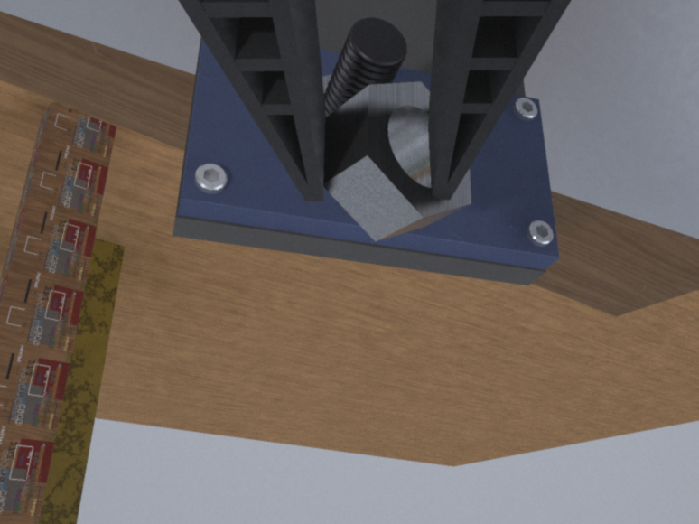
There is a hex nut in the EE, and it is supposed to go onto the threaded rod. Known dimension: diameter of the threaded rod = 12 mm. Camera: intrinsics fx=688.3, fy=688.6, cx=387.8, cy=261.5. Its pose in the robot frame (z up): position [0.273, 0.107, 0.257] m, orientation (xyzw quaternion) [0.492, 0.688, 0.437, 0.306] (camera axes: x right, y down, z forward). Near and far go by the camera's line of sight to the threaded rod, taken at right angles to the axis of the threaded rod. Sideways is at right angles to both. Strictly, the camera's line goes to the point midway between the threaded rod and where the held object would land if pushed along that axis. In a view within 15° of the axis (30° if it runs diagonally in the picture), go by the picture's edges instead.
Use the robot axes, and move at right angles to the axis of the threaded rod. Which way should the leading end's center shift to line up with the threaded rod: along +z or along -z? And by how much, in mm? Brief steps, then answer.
Move right ≈ -9.7 mm, along [0.00, 0.93, 0.37]
Move farther from the camera ≈ 38.7 mm, along [0.00, 0.37, -0.93]
z: -9.7 × 0.37 + 38.7 × -0.93 = -39.6 mm
=> -z, 39.6 mm
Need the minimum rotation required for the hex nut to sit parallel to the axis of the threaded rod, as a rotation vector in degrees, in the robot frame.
[0, -2, 21]
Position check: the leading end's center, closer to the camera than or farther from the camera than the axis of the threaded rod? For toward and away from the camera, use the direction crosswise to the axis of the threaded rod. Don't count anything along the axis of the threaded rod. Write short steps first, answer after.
Leading end at (375, 175), threaded rod at (379, 39)
Gap along the axis ≈ 13.0 mm
Pushed straight on, it lands at (350, 215)
Its miss has a component of 167.4 px closer to the camera
Scale that way ≈ 4.32 px/mm
Offset = 167.4 / 4.32 = 38.8 mm
=> closer
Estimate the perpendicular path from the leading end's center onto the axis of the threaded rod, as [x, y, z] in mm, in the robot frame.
[0.0, 5.2, -39.6]
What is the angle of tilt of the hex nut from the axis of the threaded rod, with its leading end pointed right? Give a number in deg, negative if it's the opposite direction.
-21
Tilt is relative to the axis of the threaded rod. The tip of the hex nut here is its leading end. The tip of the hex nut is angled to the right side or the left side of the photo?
It is angled to the left side.
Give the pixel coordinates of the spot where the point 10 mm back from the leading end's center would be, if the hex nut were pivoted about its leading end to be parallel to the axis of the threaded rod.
(398, 137)
